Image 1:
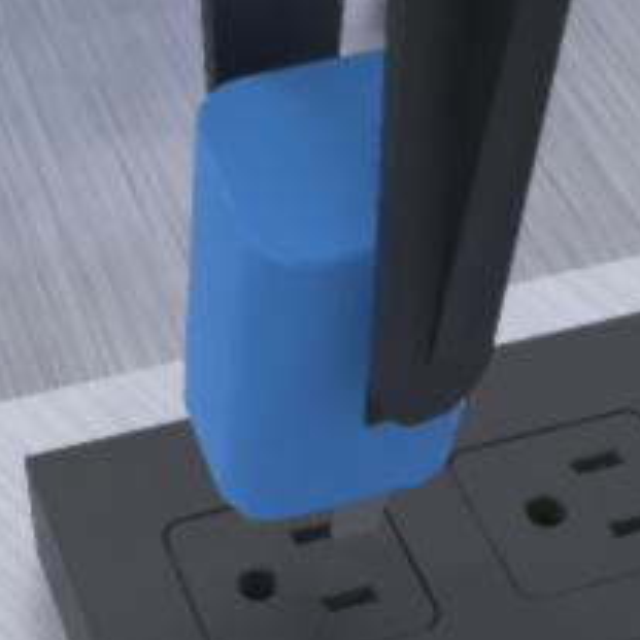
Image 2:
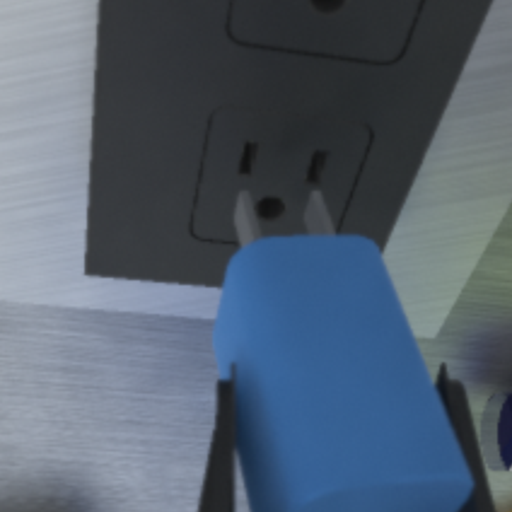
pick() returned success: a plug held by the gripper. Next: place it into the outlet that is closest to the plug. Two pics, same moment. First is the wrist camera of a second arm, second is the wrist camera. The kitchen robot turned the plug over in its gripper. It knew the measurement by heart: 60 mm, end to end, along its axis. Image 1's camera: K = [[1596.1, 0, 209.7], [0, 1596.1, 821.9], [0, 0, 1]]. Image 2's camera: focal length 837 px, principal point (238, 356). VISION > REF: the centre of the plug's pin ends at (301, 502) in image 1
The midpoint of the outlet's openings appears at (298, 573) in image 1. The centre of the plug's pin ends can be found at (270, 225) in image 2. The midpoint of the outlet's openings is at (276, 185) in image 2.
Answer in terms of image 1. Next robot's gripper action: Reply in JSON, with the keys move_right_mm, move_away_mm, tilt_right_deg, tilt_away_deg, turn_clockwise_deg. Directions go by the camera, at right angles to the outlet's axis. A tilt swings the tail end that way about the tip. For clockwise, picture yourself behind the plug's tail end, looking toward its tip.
{"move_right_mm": 0.3, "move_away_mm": -2.2, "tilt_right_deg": -3, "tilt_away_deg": 8, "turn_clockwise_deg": 1}
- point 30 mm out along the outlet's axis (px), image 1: (310, 411)
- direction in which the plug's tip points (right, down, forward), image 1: [-0.04, 0.39, 0.92]
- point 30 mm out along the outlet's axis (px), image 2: (289, 305)
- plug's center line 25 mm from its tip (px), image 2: (303, 334)
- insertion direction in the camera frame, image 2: [-0.04, -0.78, 0.62]
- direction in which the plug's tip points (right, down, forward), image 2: [-0.19, -0.79, 0.58]
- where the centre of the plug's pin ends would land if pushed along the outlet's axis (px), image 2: (266, 182)
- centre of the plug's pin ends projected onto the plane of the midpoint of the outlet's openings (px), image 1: (297, 561)

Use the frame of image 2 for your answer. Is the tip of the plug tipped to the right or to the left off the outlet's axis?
left
